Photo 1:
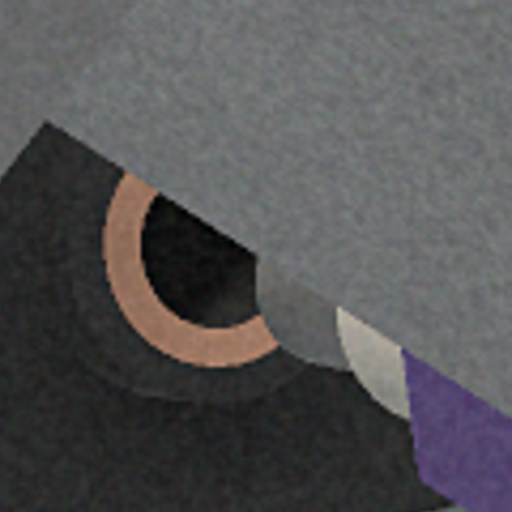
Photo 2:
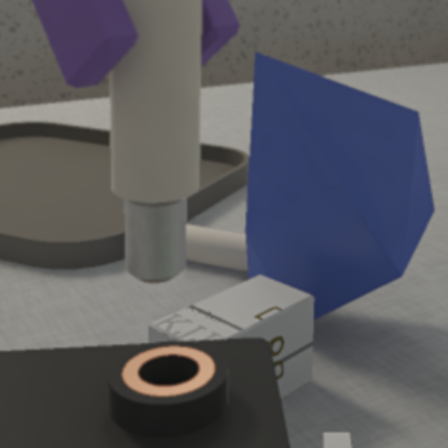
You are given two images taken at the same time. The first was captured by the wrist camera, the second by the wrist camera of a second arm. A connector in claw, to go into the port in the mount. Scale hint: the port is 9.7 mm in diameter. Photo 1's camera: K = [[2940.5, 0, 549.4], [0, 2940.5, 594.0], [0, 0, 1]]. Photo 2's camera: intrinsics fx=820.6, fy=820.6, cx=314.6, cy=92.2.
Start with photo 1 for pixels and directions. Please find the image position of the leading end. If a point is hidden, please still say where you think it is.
(319, 278)
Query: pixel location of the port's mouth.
(217, 246)
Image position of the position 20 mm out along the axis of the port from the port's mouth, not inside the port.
(371, 251)
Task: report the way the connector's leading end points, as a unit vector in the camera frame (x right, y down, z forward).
[-0.52, -0.16, 0.84]
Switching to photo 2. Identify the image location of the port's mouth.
(169, 370)
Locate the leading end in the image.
(155, 273)
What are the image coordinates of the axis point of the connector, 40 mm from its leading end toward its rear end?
(155, 9)
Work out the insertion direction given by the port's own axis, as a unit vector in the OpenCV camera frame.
[-0.02, 0.98, 0.21]
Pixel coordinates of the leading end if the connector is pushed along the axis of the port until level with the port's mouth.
(157, 374)
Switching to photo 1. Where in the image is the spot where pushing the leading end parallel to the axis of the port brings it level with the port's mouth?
(194, 271)
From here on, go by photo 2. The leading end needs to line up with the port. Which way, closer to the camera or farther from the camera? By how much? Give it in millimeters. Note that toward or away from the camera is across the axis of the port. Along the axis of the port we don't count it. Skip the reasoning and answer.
Farther, 1.1 mm
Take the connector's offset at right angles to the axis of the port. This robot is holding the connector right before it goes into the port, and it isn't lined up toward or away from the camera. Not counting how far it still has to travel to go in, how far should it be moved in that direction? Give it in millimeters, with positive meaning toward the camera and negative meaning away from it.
-1.1 mm
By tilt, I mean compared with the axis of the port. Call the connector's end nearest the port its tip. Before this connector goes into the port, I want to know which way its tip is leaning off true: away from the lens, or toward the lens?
Away from the lens
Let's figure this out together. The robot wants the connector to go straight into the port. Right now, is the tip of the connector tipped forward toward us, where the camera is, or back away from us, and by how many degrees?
Back away from us, 3 degrees.
